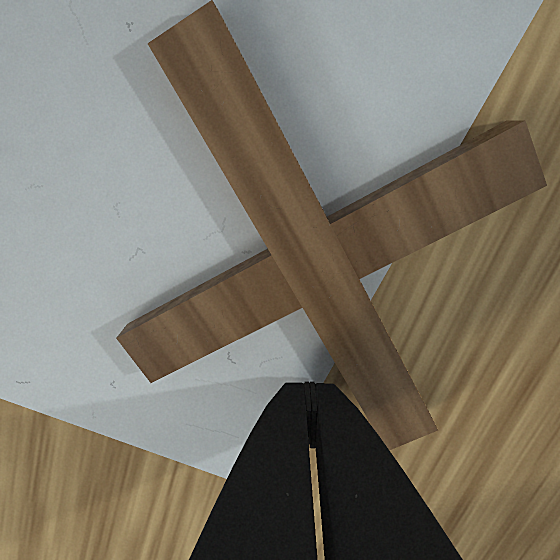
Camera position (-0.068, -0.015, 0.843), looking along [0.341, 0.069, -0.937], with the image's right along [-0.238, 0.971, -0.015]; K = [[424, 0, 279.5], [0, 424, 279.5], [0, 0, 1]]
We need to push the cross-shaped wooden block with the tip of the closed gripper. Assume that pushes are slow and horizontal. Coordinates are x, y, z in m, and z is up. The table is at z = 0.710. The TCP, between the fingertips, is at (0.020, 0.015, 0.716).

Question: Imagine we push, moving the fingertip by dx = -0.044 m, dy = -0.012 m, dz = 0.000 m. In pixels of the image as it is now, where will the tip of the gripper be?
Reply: (307, 279)

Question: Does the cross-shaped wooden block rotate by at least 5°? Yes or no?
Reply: No
